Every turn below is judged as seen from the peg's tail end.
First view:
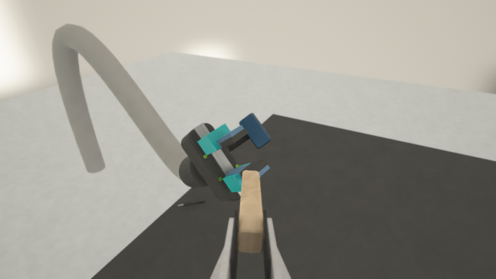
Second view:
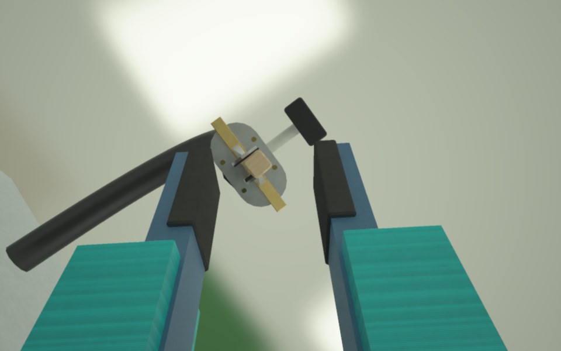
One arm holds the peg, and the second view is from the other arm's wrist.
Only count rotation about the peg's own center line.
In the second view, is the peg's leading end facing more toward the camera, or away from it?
toward
